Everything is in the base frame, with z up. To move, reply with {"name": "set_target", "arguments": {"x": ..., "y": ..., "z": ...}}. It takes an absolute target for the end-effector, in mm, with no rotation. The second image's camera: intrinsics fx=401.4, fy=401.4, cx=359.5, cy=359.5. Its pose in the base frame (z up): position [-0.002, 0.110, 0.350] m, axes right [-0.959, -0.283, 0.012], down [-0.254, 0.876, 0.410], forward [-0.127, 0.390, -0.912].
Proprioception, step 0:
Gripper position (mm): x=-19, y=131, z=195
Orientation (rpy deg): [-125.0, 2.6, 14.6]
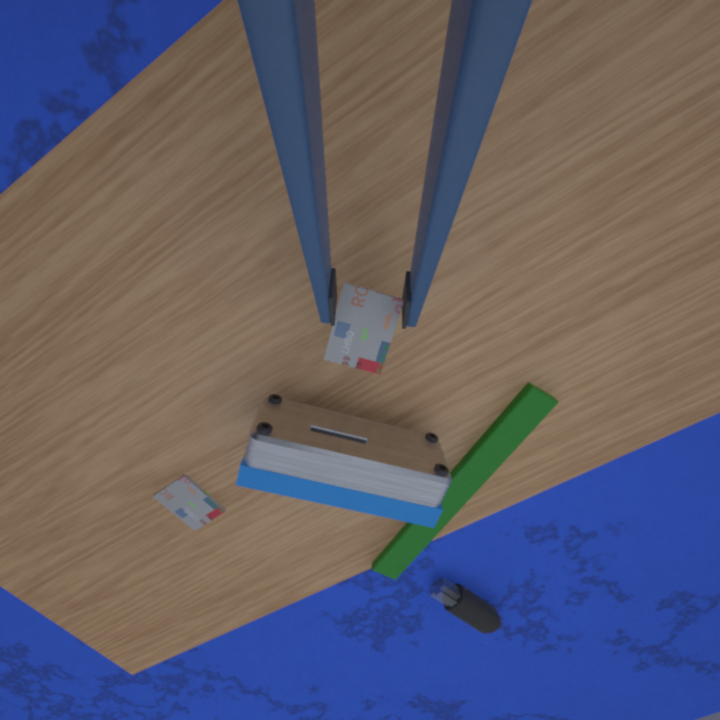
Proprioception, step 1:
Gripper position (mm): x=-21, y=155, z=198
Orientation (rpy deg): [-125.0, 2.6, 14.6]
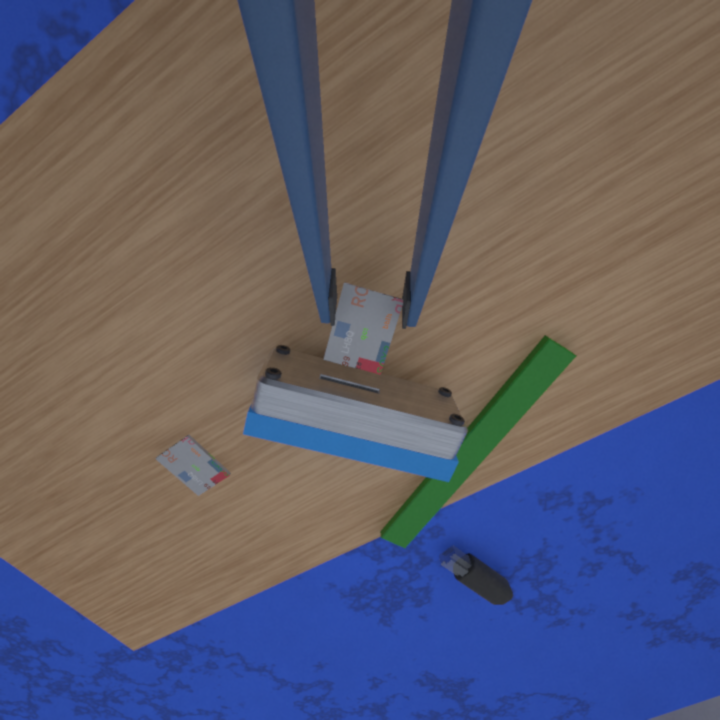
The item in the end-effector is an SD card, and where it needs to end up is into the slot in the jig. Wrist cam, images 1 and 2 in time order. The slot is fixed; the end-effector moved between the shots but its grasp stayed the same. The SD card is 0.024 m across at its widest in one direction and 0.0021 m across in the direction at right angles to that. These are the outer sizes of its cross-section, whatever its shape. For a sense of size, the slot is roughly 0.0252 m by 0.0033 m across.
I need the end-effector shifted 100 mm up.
{"name": "set_target", "arguments": {"x": -21, "y": 155, "z": 298}}
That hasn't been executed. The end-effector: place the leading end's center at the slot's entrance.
{"name": "set_target", "arguments": {"x": -22, "y": 163, "z": 198}}
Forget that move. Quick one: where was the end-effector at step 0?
x=-19, y=131, z=195
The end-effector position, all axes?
x=-21, y=155, z=198
